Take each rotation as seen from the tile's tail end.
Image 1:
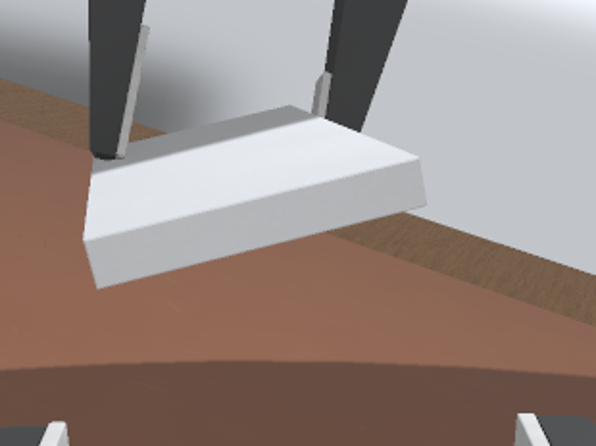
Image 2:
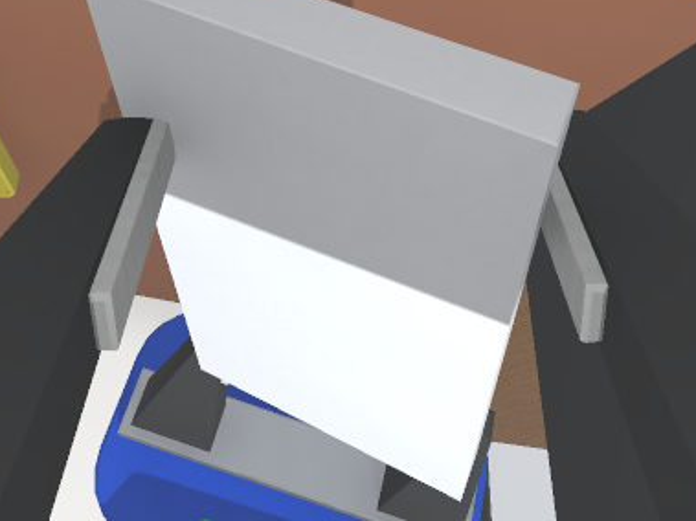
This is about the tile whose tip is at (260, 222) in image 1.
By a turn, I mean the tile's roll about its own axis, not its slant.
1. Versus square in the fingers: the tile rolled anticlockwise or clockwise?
Clockwise

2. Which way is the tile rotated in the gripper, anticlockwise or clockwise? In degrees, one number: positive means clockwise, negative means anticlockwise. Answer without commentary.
26.1
